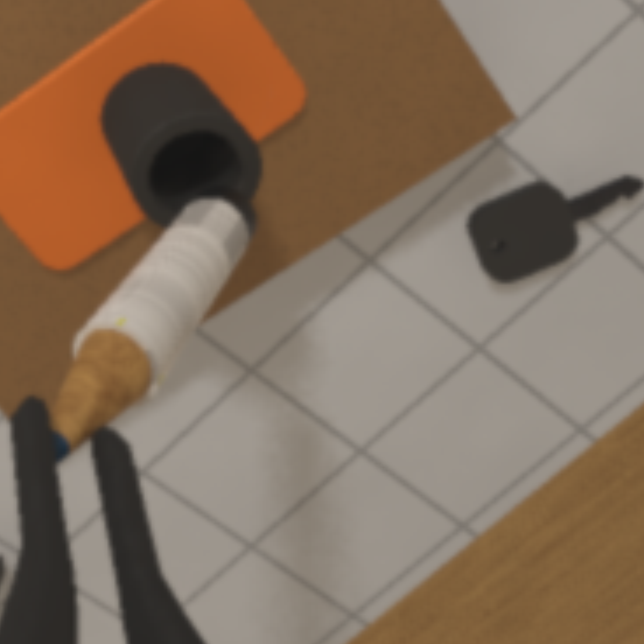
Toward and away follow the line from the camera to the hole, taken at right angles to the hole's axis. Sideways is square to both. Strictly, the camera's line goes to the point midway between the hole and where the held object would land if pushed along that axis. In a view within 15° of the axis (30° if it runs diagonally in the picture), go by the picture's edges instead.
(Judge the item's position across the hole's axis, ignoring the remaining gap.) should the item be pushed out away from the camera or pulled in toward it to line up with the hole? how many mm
pulled in toward the camera, 4.4 mm
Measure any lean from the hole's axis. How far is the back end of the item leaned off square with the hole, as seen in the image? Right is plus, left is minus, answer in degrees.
-23°
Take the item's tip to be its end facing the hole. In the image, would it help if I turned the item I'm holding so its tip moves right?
No
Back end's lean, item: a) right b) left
b
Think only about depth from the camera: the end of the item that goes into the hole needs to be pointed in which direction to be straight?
Toward the camera
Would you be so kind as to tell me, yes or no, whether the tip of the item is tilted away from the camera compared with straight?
Yes
